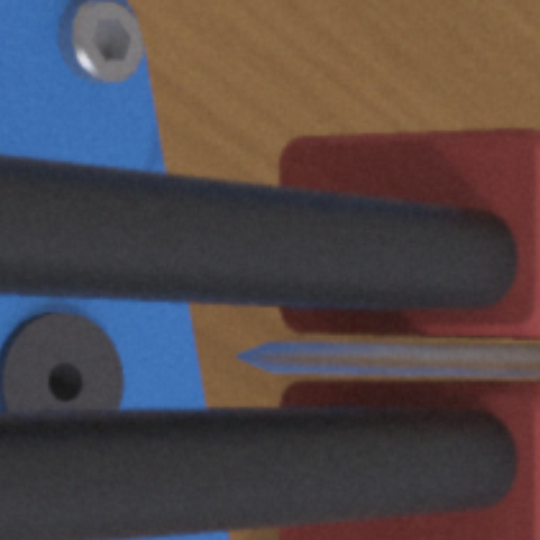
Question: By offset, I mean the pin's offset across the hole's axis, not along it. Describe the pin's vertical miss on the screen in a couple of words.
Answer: Too far up
